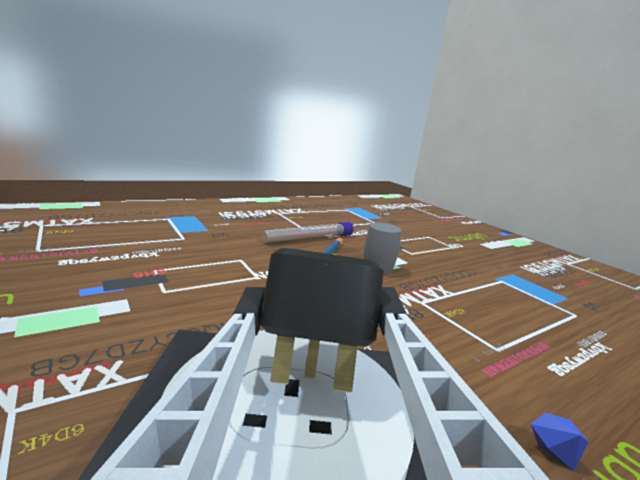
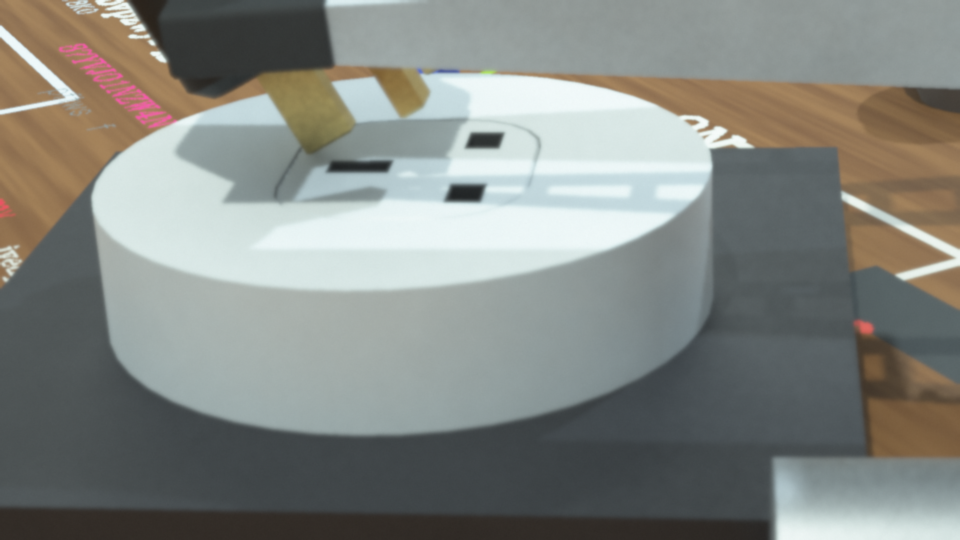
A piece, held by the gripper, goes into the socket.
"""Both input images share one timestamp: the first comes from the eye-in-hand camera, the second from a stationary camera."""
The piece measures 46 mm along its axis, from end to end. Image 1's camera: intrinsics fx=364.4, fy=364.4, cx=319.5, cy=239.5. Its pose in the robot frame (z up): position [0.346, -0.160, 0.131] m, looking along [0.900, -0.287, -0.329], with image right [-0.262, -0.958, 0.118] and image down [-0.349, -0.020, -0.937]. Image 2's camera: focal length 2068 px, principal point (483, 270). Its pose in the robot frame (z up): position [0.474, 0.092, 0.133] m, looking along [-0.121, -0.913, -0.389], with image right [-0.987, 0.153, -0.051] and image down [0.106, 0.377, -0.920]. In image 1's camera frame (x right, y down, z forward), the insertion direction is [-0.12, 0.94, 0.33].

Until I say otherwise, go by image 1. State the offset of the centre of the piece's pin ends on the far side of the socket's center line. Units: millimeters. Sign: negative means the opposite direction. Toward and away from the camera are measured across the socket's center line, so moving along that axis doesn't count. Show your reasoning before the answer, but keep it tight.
Image 1: lower end at (309, 380), socket at (290, 402)
Image 2: lower end at (375, 116), socket at (410, 166)
Let g be the gap along the axis, d the offset away from image 1's camera, and s the offset to the right in image 1
s ≈ 6.1 mm
In image 1 it looks 8.1 mm out along the axis: 0.72 g + 0.69 d - 0.02 s = 8.1
In image 2 it looks -4.7 mm across the axis (right is positive): -0.98 d + 0.21 s = -4.7
Solving: g = 5.6 mm, d = 6.1 mm
Final answer: 6.1
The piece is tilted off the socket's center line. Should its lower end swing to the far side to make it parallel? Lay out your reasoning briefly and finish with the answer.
If it were straight, the piece would be seen about 50° from end-on
It's seen about 79° from end-on
Its tail end leans 79 - 50 = 29° to the far side, so its lower end points to the near side
Final answer: yes
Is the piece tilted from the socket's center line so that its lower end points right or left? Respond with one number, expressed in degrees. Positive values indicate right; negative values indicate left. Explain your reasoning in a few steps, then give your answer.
Lower end at (309, 380)
30 mm back along its center line: (321, 299)
If it were straight, that would be at (319, 309)
The difference has a component of 1.3 px right
At about 2.75 px/mm, that's 1.3 / 2.75 = 0.5 mm
Its tail end leans asin(0.5 / 30) = 1° that way, so its lower end points left
Final answer: -1
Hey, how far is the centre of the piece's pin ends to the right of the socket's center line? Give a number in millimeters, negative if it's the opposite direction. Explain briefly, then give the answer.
Lower end at (309, 380), socket at (290, 402)
Gap along the axis ≈ 5.5 mm
Pushed straight in, it lands at (308, 392)
Its miss has a component of 16.6 px right
Scale that way ≈ 2.72 px/mm
Offset = 16.6 / 2.72 = 6.1 mm
Final answer: 6.1
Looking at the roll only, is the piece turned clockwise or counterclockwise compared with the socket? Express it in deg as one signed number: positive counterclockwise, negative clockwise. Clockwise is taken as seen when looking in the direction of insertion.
0
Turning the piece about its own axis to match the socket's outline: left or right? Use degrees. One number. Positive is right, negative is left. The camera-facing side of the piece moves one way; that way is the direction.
0
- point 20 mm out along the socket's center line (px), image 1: (295, 356)
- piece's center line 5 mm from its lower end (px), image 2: (356, 87)
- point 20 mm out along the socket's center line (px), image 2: (401, 33)
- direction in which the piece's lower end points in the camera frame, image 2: [0.52, 0.82, 0.25]
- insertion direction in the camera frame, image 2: [0.05, 0.92, 0.39]
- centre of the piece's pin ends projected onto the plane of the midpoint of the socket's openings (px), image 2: (377, 151)
